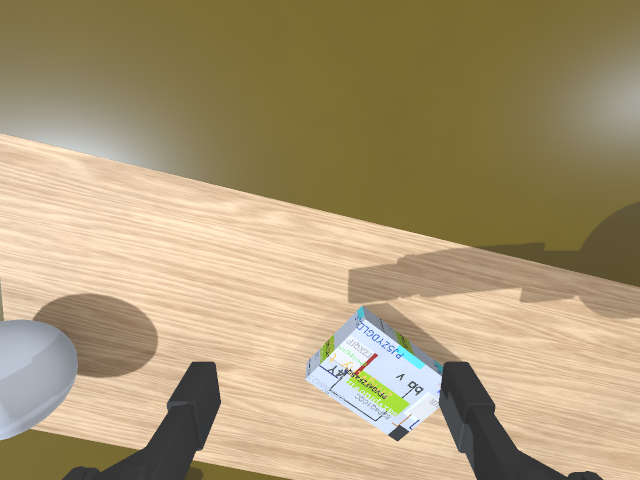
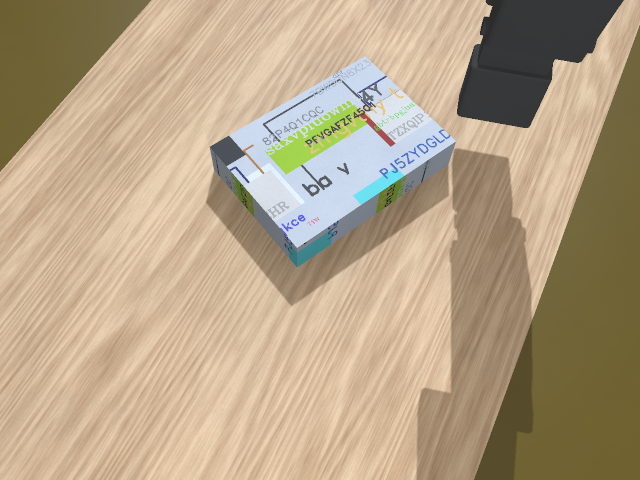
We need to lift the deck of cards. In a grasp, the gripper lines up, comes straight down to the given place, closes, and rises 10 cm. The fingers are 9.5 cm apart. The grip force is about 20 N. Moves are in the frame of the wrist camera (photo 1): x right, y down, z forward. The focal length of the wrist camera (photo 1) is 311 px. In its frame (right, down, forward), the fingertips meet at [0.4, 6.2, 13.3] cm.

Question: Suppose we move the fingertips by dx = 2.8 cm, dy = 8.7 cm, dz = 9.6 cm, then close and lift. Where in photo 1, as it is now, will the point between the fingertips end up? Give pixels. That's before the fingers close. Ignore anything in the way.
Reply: [362, 441]

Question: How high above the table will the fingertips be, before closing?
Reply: 0.8 cm

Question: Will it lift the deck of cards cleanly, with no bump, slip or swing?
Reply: No
